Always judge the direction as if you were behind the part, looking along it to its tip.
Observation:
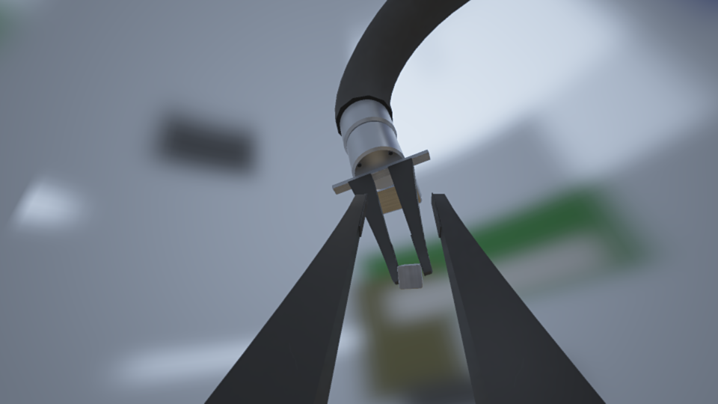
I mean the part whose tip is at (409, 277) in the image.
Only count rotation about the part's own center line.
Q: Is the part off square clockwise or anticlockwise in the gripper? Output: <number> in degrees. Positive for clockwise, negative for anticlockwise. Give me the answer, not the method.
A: -13

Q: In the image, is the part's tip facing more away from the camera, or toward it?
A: Toward
